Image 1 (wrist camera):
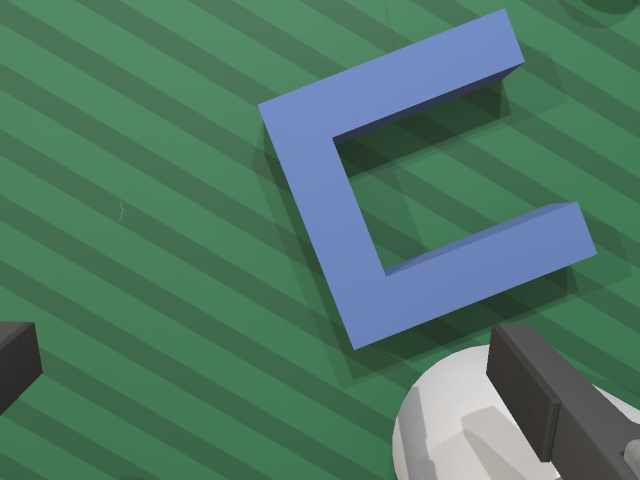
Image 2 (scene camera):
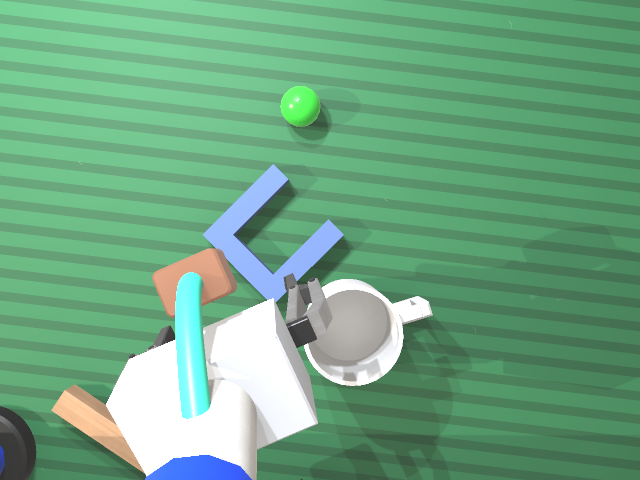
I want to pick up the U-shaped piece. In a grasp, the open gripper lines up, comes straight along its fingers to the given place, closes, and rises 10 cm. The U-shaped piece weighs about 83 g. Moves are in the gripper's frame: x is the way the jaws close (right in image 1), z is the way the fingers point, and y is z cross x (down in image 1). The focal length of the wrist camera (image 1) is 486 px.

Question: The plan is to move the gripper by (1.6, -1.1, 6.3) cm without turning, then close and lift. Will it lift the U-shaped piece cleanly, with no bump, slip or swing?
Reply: No.
